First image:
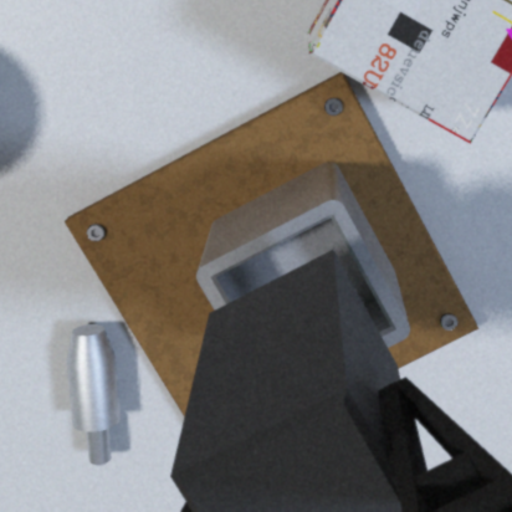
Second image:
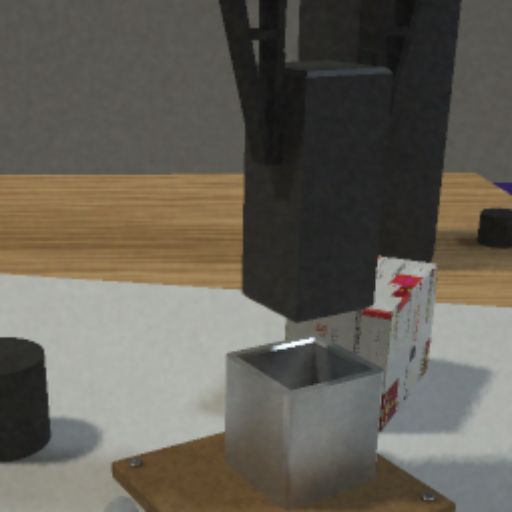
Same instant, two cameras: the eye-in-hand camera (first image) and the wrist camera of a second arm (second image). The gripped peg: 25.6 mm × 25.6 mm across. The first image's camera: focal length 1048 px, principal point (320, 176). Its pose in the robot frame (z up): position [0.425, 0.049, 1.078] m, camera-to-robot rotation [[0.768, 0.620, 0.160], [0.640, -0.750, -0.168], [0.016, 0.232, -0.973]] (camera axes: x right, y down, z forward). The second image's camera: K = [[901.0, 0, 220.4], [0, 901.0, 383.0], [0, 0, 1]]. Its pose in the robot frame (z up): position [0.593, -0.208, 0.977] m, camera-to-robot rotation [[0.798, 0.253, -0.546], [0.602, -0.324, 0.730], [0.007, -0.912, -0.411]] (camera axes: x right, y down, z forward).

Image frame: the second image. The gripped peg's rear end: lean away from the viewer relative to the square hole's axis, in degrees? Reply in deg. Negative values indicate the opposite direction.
0

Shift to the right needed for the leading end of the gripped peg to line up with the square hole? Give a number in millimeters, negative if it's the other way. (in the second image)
0.0

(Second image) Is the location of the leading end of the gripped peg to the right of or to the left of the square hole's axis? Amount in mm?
0.0 mm
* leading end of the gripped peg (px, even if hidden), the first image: (304, 337)
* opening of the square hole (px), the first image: (304, 303)
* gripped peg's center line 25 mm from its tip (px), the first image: (304, 395)
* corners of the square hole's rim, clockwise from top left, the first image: (215, 278), (330, 218), (391, 327), (278, 384)
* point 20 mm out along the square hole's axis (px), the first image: (304, 341)
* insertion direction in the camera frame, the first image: [-0.02, -0.23, 0.97]
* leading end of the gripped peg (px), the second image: (306, 303)
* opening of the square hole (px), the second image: (303, 362)
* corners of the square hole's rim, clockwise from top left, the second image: (239, 355), (313, 339), (369, 369), (291, 388)
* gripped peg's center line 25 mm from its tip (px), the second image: (311, 212)
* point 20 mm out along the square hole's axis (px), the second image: (306, 294)
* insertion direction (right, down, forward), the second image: [-0.01, 0.91, 0.41]
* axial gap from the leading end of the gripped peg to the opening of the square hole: 17.6 mm
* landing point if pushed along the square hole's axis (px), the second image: (303, 362)
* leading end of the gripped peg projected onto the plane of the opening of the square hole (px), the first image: (304, 303)
